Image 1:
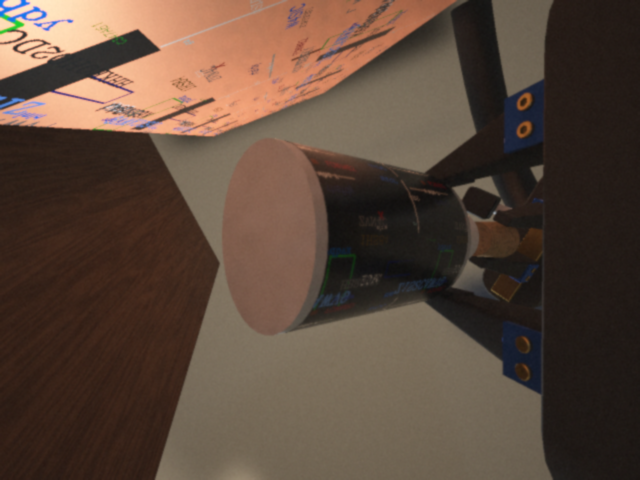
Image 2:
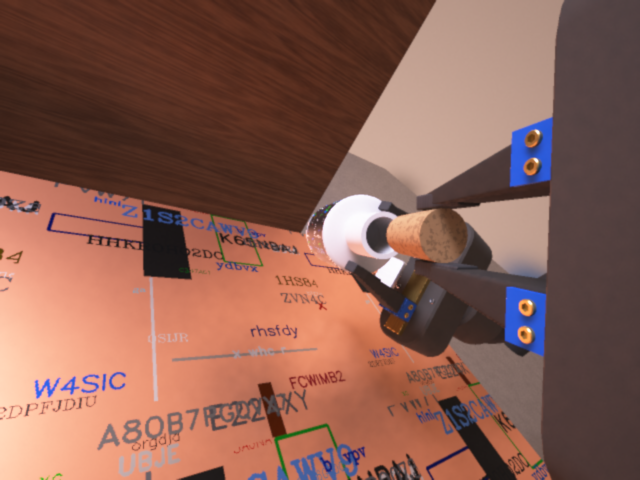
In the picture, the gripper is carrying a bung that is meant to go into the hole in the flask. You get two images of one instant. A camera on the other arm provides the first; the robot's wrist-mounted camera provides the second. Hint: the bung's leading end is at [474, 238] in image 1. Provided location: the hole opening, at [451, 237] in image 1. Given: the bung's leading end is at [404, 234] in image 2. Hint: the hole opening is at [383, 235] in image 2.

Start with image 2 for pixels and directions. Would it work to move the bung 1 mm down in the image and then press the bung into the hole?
No. Swing the bung's back end 2° closer to the camera, pivoting on its leading end. Then make that move, and push it straight in.
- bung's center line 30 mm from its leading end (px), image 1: [495, 239]
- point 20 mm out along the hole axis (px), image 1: [467, 237]
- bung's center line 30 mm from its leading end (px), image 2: [435, 235]
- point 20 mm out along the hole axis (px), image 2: [396, 235]
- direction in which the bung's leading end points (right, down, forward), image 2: [-0.24, -0.03, 0.97]
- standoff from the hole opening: 29 mm
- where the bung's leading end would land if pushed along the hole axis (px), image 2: [384, 234]
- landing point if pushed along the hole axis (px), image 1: [451, 238]
